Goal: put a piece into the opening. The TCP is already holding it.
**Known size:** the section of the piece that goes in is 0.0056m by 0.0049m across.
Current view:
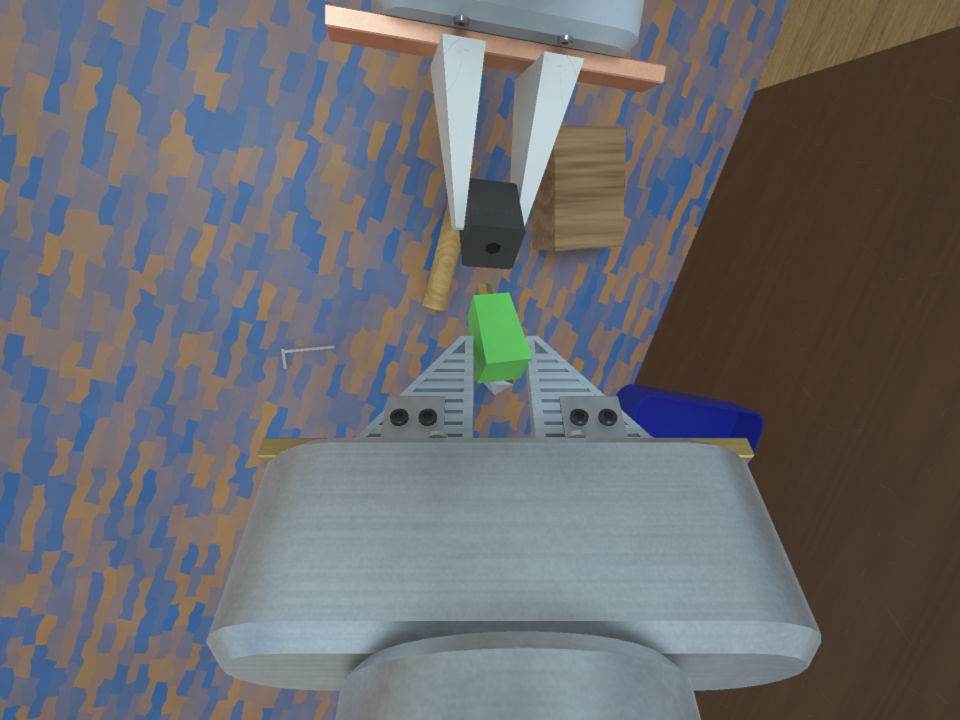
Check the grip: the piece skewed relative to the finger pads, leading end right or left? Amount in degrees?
left, 12 degrees
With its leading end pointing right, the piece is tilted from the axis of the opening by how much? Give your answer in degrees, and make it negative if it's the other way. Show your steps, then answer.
Leading end at (483, 286)
30 mm back along its center line: (502, 363)
If it were straight, that would be at (491, 359)
The difference has a component of 9.5 px right
At about 3.1 px/mm, that's 9.5 / 3.1 = 3.1 mm
Its rear end leans asin(3.1 / 30) = 6° that way, so its leading end points left
=> -6
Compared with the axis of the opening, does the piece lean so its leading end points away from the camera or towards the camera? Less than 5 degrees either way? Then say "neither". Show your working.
If it were straight, the piece would be seen about 50° from end-on
It's seen about 59° from end-on
Its rear end leans 59 - 50 = 9° away from the camera, so its leading end points towards the camera
=> towards
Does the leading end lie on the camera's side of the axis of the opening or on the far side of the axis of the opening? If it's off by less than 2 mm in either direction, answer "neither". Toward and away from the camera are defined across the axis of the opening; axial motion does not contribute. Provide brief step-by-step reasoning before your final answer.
Leading end at (483, 286), opening at (492, 248)
Gap along the axis ≈ 11.4 mm
Pushed straight in, it lands at (480, 262)
Its miss has a component of 12.2 px away from the camera
Scale that way ≈ 1.95 px/mm
Offset = 12.2 / 1.95 = 6.3 mm
=> far side
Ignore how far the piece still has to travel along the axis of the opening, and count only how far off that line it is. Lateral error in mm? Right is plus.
-5.1 mm
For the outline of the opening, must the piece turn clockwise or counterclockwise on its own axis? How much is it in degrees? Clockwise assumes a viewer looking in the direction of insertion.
clockwise, 2 degrees
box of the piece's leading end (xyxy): [476, 282, 490, 290]
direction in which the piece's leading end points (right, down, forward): [-0.20, -0.89, 0.40]
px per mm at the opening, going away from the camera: 2.0
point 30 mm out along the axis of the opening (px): (502, 316)
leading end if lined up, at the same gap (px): (496, 272)
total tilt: 10 degrees
